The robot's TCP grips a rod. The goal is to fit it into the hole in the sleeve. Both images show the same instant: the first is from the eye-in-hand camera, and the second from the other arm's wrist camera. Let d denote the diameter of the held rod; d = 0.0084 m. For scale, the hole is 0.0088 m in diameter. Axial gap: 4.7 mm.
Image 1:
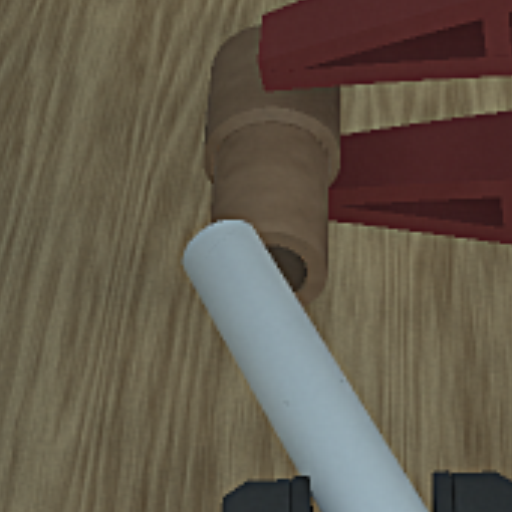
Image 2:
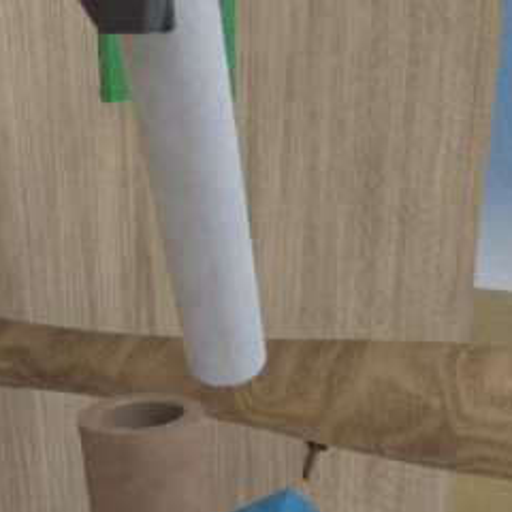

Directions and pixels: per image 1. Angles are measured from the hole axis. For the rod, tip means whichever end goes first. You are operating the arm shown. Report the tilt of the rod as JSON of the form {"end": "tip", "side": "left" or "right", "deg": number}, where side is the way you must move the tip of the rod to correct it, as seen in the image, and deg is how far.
{"end": "tip", "side": "right", "deg": 24.2}
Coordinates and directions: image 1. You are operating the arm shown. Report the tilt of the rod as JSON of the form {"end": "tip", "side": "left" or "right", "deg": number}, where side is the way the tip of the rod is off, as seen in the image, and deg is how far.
{"end": "tip", "side": "left", "deg": 24.2}
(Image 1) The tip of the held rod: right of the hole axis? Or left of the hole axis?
Left
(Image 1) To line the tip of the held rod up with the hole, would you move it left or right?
Right
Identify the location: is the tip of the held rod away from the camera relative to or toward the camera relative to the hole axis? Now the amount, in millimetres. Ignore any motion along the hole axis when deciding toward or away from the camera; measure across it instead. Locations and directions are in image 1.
Toward, 8.3 mm
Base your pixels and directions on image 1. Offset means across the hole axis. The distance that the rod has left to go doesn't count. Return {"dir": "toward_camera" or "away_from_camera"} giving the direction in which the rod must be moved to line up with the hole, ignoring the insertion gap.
{"dir": "away_from_camera"}
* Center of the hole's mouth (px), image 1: x=267, y=274
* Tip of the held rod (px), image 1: x=220, y=250
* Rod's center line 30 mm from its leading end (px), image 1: x=341, y=456
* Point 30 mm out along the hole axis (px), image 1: x=261, y=495
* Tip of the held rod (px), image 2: x=226, y=359
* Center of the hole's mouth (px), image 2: x=141, y=413
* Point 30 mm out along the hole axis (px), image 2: x=107, y=97
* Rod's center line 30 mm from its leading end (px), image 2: x=177, y=76
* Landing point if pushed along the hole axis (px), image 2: x=229, y=402
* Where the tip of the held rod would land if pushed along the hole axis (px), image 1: x=222, y=219
